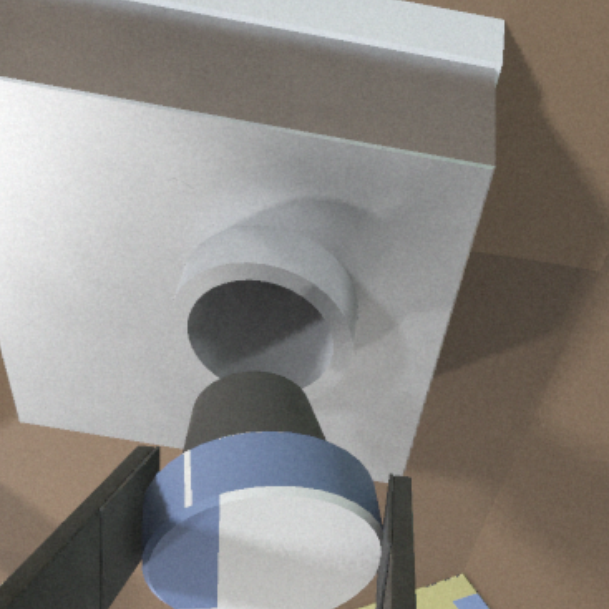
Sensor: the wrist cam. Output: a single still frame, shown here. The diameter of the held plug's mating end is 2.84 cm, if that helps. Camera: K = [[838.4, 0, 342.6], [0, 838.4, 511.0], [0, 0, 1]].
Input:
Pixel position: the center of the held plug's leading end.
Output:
(251, 414)
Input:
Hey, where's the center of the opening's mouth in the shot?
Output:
(260, 340)
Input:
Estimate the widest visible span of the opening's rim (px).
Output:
148
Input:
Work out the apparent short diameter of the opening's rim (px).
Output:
110
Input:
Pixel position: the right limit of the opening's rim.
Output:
(330, 359)
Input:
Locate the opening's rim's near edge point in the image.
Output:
(273, 283)
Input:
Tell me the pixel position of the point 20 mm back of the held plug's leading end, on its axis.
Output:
(260, 498)
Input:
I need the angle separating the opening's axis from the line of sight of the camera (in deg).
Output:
43
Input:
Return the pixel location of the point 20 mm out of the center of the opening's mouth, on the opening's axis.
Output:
(241, 414)
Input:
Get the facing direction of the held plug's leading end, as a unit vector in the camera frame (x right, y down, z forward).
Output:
[-0.14, -0.79, 0.60]
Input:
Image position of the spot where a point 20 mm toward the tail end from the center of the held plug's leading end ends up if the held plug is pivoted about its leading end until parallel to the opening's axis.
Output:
(231, 497)
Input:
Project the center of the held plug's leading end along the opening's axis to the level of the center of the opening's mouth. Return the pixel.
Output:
(265, 357)
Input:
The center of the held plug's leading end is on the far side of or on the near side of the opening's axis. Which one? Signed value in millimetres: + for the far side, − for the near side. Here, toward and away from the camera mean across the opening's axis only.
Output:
3.9
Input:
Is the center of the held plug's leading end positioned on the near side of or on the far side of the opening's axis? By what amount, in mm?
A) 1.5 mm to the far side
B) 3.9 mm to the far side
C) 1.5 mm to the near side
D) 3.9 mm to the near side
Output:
B
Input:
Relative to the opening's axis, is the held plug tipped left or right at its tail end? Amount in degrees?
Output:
14 degrees right
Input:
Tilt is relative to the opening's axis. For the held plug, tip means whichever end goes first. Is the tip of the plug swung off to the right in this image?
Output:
No.
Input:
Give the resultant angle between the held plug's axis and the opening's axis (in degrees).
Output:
14
